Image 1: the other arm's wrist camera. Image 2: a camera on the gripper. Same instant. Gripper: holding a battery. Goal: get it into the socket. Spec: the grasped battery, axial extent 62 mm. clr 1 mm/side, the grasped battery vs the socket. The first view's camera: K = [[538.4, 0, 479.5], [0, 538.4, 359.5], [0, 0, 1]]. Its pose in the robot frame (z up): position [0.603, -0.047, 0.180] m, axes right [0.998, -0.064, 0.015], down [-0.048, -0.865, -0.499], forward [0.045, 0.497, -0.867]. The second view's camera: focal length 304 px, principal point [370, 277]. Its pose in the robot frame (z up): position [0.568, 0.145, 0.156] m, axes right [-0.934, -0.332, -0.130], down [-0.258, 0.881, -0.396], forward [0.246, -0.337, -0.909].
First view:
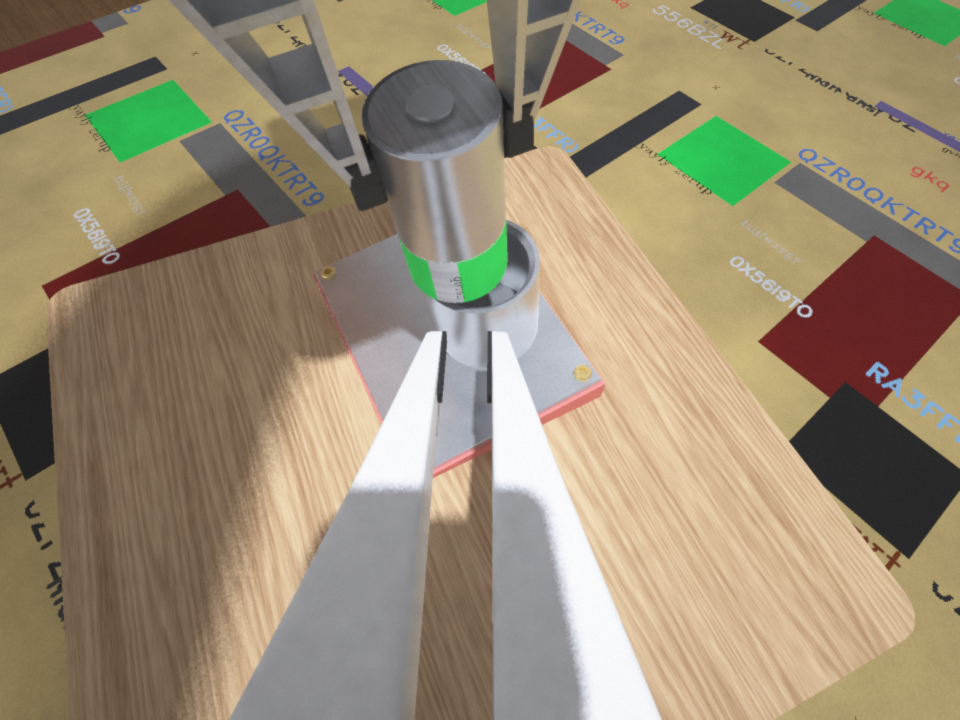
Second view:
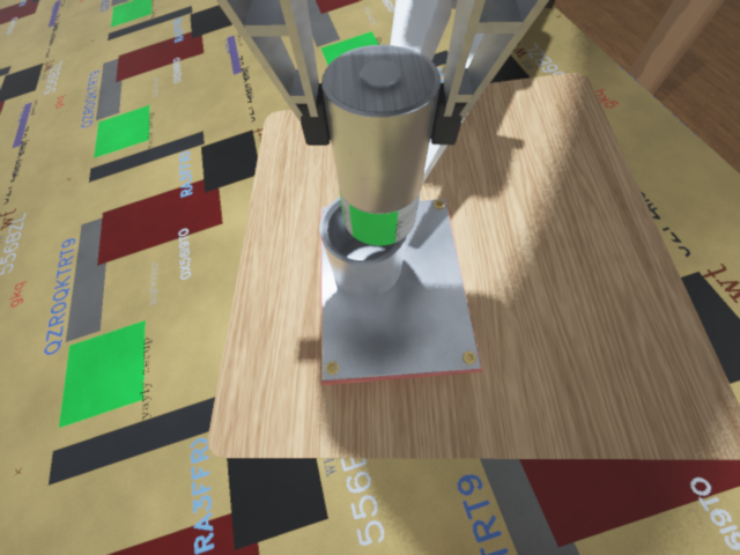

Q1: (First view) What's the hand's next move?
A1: Tilt the battery's rear end 2° away from the viewer, pivoting on its tip. Shift the battery 7.0 mm to the right and 3.1 mm away from the viewer. Then push it straight in.

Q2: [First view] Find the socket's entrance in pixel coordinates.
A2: [479, 262]

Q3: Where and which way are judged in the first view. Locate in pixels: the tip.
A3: [458, 260]

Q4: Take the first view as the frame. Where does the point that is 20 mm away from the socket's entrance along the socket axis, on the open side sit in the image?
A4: [473, 223]

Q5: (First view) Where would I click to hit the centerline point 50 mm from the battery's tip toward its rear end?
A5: [437, 143]

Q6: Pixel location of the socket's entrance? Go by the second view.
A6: [363, 225]

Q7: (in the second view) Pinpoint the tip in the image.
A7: [379, 215]

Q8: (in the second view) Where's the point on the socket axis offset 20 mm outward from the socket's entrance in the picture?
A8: [361, 198]

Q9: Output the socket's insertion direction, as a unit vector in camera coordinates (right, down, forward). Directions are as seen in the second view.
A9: [0.02, 0.41, 0.91]

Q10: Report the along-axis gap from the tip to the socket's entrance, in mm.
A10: 6.5 mm

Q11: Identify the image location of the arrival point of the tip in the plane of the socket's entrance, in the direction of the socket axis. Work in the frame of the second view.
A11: [379, 223]

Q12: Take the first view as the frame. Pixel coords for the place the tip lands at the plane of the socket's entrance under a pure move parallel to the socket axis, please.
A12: [460, 272]
